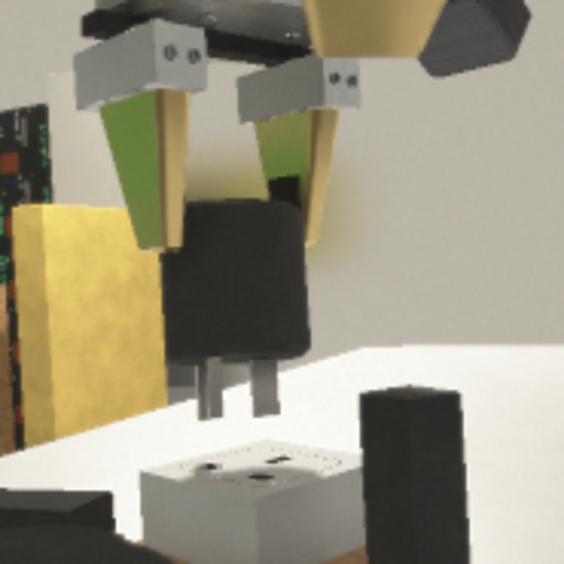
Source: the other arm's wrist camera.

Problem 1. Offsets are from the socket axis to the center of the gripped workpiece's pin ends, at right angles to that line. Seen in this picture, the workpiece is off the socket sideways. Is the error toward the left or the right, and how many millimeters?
Toward the left, 5 mm
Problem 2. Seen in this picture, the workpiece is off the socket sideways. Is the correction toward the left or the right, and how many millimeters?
Toward the right, 5 mm
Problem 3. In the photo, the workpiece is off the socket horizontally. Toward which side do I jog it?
The right side
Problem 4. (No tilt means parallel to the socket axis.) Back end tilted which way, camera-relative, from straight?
Away from the camera.
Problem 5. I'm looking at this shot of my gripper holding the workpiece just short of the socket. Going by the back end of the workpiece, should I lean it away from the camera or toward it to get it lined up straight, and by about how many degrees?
Toward the camera, 11°
